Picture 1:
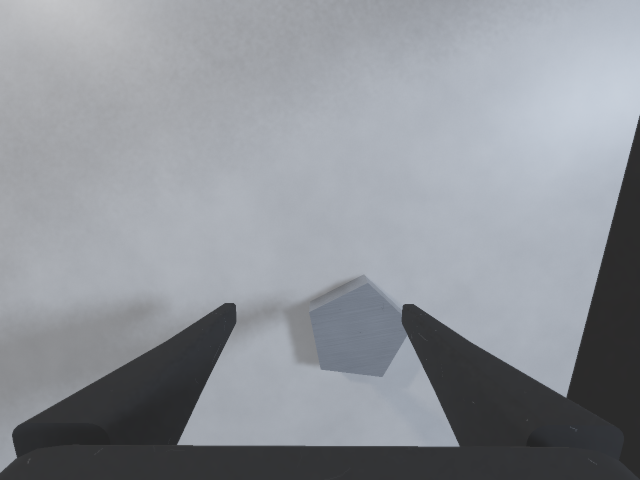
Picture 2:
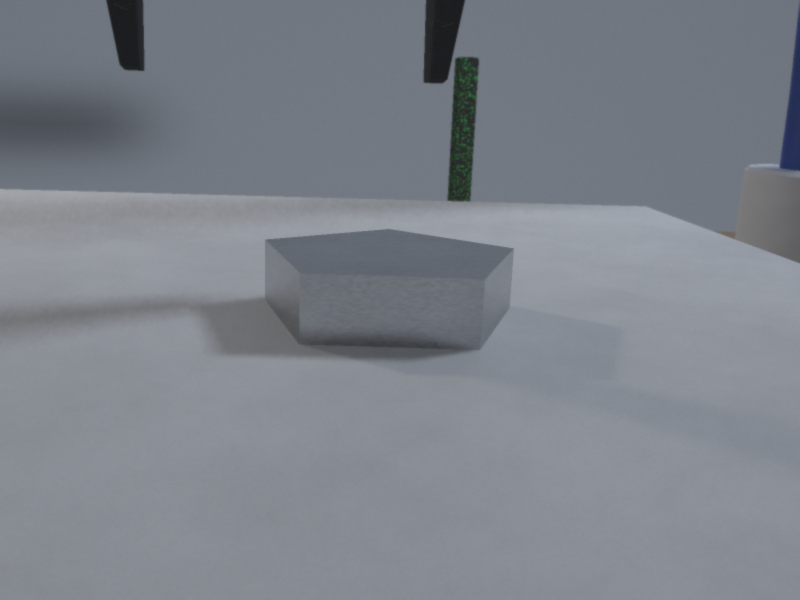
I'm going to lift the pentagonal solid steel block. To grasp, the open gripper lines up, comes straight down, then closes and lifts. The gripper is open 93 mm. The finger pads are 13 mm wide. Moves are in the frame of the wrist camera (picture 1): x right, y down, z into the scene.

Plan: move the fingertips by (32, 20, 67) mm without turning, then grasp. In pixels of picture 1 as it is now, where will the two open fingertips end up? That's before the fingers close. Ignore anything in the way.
(301, 316) and (418, 316)

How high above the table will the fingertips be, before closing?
8 mm

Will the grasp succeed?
Yes.

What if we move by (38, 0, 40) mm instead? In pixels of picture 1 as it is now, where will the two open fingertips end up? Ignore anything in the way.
(307, 298) and (439, 299)

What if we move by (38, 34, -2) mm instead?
(304, 374) and (472, 375)

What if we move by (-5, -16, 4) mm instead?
(229, 283) and (390, 284)

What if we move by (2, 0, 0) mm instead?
(239, 312) and (405, 313)

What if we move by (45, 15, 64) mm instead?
(317, 310) and (435, 311)

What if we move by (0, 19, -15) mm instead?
(227, 357) and (410, 358)

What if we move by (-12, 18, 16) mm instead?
(225, 335) and (375, 336)
